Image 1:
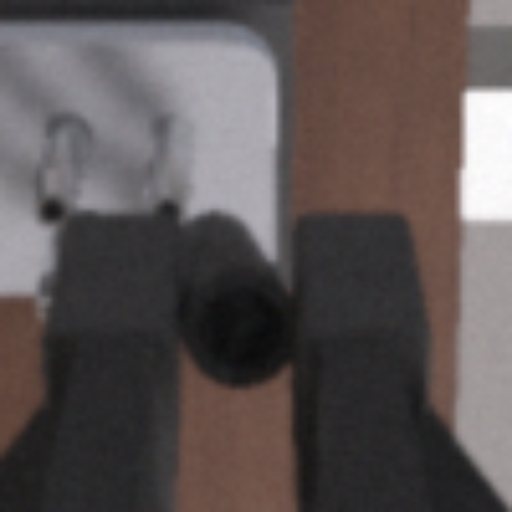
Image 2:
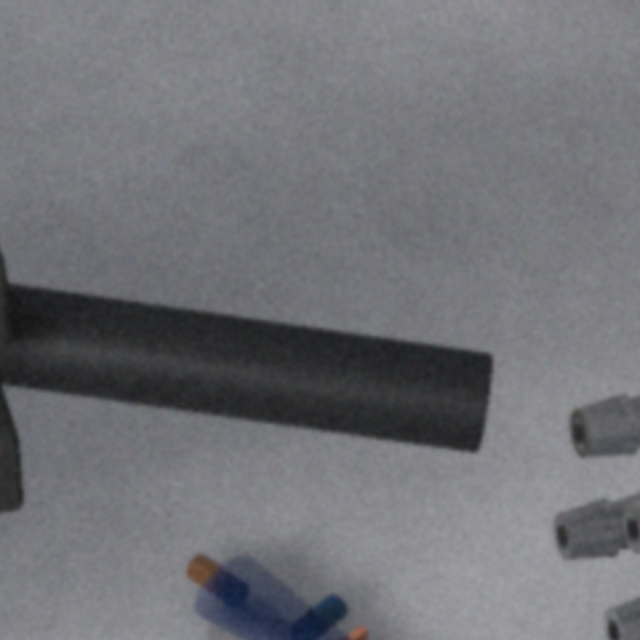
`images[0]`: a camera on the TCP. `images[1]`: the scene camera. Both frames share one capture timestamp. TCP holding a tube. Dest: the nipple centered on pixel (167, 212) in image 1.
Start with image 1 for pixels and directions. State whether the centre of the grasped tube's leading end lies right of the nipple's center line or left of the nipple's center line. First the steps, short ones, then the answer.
Leading end at (214, 251), nipple at (167, 212)
Gap along the axis ≈ 8.8 mm
Pushed straight on, it lands at (215, 210)
Its miss has a component of 47.9 px right
Scale that way ≈ 9.56 px/mm
Offset = 47.9 / 9.56 = 5.0 mm
Answer: Right
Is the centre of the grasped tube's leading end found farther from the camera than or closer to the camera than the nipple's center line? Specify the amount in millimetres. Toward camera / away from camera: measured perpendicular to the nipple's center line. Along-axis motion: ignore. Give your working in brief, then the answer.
Image 1: leading end at (214, 251), nipple at (167, 212)
Image 2: leading end at (486, 403), nipple at (579, 433)
Let g be the gap along the axis, d the offset away from image 1's camera, and s the offset to the right in image 1
s ≈ 5.0 mm
In image 1 it looks 3.6 mm out along the axis: 0.47 g + 0.88 d - 0.03 s = 3.6
In image 2 it looks 7.0 mm out along the axis: 0.94 g - 0.24 d - 0.26 s = 7.0
Solving: g = 8.7 mm, d = -0.4 mm
Answer: Closer, 0.4 mm
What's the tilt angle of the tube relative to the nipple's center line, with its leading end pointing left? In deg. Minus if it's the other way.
1
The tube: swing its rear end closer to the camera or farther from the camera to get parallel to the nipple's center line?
Farther
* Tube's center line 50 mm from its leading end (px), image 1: (238, 321)
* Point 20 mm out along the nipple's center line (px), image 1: (159, 313)
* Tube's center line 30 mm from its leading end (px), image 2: (124, 351)
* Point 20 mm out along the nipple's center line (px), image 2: (354, 475)
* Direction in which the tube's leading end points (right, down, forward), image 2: [0.99, 0.14, 0.03]
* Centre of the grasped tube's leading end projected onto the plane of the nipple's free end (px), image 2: (585, 386)
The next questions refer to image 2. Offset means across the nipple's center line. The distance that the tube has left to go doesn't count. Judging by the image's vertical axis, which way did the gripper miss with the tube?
Up
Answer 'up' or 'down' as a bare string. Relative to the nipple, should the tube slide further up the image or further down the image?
down
